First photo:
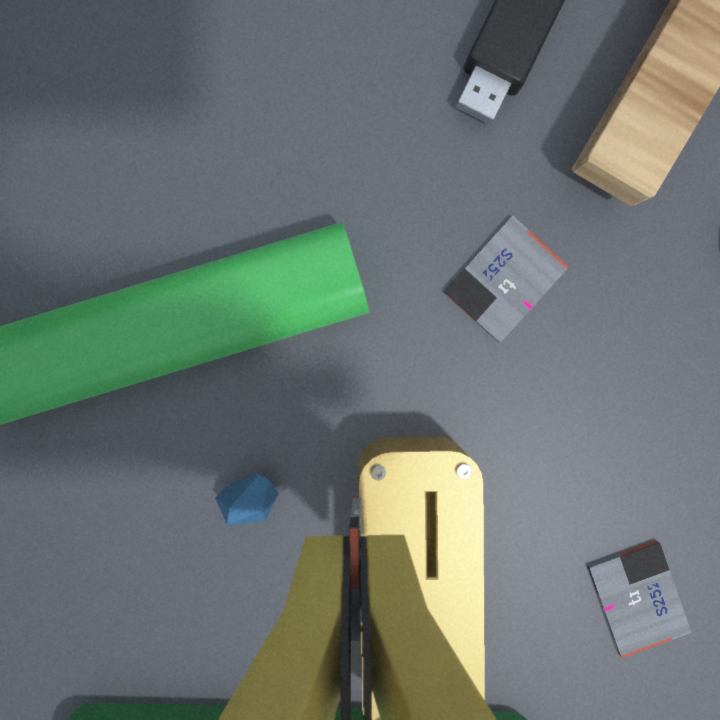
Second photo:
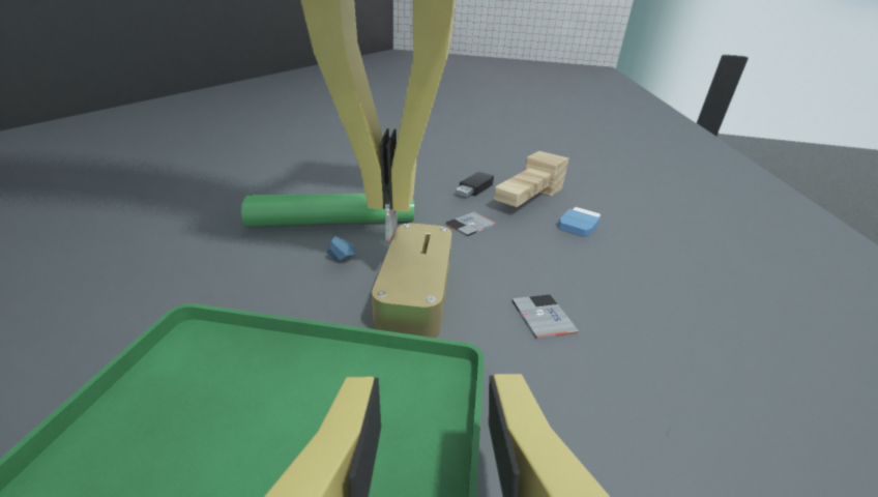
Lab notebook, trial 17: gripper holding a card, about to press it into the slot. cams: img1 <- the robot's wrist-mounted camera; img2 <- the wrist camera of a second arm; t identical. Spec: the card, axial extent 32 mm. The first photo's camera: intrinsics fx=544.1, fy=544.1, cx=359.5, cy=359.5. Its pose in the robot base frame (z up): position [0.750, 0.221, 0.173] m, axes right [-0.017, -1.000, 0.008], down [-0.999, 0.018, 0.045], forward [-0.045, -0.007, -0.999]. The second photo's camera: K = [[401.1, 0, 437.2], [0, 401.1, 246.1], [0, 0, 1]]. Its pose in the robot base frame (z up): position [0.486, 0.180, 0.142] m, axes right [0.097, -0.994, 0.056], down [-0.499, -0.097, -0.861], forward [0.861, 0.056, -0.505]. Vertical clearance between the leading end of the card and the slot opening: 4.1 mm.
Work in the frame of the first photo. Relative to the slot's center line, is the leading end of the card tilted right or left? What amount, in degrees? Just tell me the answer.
right, 0.3°

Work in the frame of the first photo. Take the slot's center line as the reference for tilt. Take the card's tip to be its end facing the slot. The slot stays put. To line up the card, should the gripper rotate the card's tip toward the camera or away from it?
Rotate the tip 5.6° toward the camera.
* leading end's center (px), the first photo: (357, 541)
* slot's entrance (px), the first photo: (431, 535)
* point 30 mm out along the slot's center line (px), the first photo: (450, 584)
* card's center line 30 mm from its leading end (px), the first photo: (355, 580)
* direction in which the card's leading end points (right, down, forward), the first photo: [0.02, 0.05, 1.00]
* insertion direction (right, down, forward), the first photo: [-0.01, -0.05, 1.00]
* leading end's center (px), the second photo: (391, 233)
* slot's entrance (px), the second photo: (425, 242)
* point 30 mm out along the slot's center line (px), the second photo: (428, 196)
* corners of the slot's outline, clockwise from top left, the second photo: (426, 233), (430, 233), (425, 253), (421, 253)
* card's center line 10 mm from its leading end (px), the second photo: (391, 217)
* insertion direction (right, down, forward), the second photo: [-0.06, 0.86, 0.50]
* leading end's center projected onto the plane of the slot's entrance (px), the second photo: (391, 239)
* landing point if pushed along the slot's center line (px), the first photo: (357, 536)
